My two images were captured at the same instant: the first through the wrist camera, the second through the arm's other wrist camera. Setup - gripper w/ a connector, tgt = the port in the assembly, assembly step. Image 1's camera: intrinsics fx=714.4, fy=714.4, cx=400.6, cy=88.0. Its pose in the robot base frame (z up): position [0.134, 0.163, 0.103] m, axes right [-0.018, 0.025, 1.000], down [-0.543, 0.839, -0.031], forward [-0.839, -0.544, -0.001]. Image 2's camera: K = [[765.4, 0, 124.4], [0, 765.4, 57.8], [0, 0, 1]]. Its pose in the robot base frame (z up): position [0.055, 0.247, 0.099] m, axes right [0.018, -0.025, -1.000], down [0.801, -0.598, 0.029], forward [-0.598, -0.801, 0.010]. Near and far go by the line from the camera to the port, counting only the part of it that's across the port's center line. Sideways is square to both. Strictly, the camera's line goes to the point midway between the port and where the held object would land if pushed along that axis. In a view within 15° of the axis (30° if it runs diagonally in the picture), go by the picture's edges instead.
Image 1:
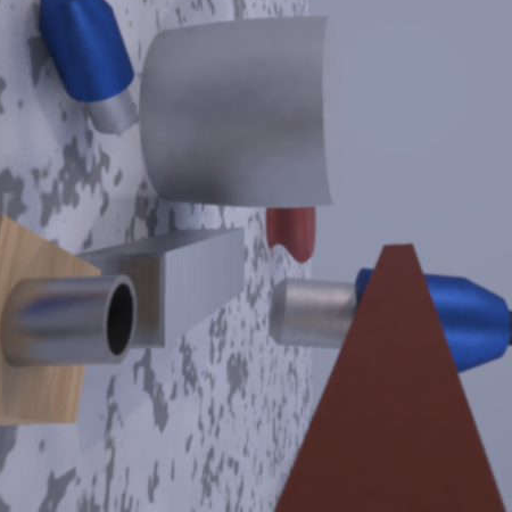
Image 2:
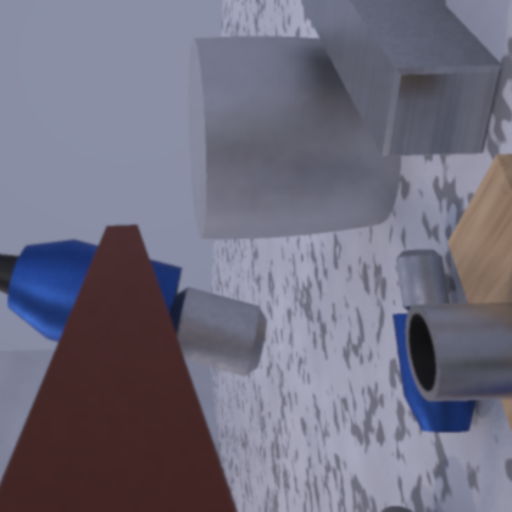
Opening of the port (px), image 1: (120, 318)
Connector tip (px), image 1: (271, 309)
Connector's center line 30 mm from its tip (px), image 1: (451, 323)
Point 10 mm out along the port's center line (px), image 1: (185, 316)
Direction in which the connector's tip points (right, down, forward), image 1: [-0.96, -0.15, -0.22]
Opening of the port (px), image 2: (422, 351)
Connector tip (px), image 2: (261, 343)
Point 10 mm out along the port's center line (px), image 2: (353, 353)
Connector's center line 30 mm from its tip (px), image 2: (70, 290)
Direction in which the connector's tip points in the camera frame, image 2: [0.96, 0.21, -0.16]
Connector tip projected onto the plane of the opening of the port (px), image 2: (415, 339)
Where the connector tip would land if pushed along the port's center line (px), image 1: (126, 314)
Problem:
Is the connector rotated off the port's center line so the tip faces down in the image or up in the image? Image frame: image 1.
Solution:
Up
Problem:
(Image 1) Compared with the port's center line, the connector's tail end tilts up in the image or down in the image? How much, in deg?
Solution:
Down, 6°
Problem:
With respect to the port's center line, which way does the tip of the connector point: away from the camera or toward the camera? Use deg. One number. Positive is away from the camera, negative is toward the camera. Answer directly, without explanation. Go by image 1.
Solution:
-15
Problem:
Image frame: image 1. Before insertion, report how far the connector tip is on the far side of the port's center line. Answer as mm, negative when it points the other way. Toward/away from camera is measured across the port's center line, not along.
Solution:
+2.4
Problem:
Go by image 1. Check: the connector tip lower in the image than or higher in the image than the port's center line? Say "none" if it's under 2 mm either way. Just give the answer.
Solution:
none
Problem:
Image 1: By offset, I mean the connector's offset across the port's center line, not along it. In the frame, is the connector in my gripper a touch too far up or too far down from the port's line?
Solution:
up
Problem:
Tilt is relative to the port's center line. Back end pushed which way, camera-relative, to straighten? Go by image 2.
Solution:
Toward the camera.
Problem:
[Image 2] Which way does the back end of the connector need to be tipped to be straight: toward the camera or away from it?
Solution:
The back end needs to be tipped toward the camera.
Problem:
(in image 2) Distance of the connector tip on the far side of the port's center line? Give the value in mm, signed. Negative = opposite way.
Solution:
+1.8
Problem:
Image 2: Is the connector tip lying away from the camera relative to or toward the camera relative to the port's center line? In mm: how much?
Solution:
Away, 1.8 mm
